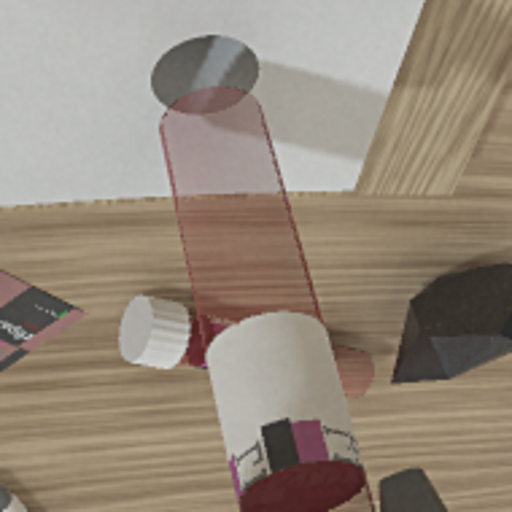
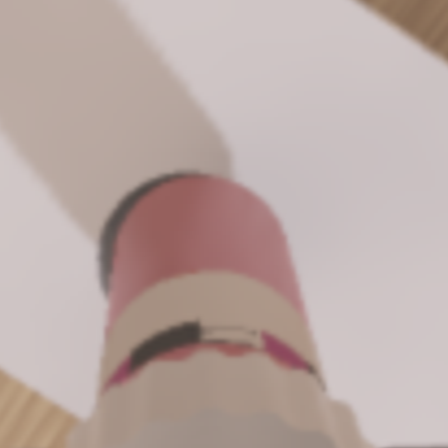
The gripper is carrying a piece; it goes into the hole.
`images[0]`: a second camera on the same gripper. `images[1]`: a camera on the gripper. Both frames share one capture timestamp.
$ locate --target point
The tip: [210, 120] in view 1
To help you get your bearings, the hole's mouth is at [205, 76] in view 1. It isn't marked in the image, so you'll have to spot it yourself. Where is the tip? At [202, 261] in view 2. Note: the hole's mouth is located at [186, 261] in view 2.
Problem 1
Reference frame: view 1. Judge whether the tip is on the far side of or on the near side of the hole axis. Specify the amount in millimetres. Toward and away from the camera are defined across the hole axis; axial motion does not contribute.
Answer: Far side, 2 mm
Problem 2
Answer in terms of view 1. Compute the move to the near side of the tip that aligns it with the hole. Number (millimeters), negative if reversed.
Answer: +2
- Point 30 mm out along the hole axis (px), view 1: [233, 196]
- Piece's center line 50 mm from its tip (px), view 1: [267, 348]
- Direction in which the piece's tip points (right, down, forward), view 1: [-0.21, -0.90, 0.38]
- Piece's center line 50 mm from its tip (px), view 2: [210, 380]
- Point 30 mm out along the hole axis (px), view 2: [192, 322]
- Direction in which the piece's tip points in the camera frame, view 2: [0.00, -0.31, 0.95]
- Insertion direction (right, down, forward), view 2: [-0.02, -0.30, 0.95]
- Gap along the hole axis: 9 mm
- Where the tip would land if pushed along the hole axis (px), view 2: [199, 244]
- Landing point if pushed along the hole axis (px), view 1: [202, 85]
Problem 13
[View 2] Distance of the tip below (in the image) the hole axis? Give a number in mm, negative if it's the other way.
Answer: -2
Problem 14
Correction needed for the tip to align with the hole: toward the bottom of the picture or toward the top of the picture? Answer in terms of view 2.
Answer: Down
